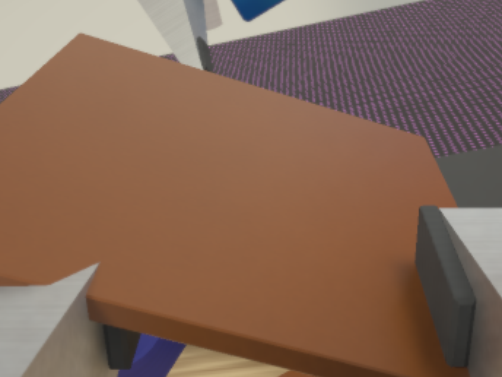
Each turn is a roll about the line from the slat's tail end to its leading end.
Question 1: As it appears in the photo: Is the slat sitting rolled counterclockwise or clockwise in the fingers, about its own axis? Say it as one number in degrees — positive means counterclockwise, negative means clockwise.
-17
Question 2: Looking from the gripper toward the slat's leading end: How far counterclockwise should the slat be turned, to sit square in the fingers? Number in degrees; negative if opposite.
17
